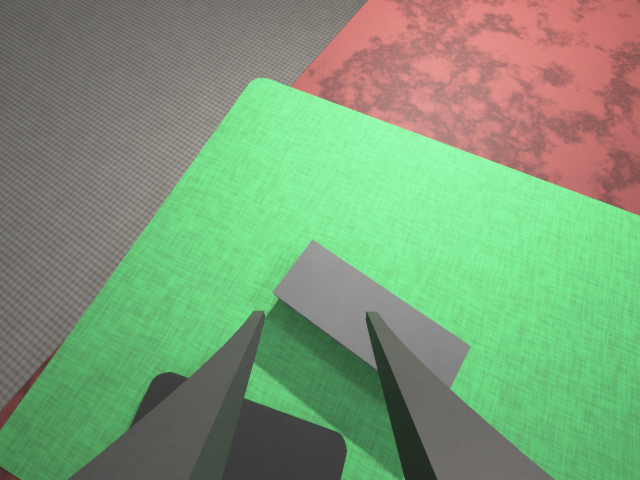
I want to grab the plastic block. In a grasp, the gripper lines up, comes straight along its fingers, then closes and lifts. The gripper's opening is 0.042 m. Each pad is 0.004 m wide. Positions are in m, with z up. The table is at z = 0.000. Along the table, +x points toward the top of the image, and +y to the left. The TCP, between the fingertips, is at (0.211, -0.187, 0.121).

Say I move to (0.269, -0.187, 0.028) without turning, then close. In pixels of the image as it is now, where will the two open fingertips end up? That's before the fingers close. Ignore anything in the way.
(289, 247) and (341, 248)

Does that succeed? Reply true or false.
false
